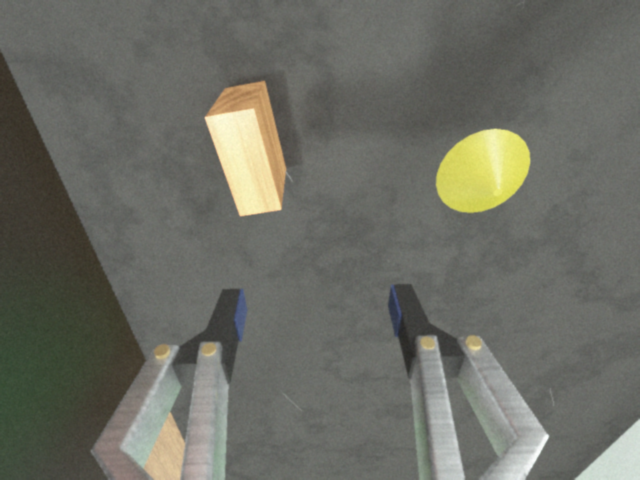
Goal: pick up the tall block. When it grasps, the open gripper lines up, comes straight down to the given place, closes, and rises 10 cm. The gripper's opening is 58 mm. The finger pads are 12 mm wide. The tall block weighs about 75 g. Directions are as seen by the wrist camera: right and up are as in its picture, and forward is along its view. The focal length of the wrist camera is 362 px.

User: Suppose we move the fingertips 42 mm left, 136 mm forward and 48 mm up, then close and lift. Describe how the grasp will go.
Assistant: The fingers miss it, and close on air.

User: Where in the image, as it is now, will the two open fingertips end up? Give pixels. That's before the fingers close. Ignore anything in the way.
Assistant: [227, 208] and [302, 206]

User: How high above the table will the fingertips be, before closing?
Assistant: 32 mm

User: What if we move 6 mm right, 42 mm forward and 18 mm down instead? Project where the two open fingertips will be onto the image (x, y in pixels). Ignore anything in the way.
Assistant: [273, 321] and [385, 318]
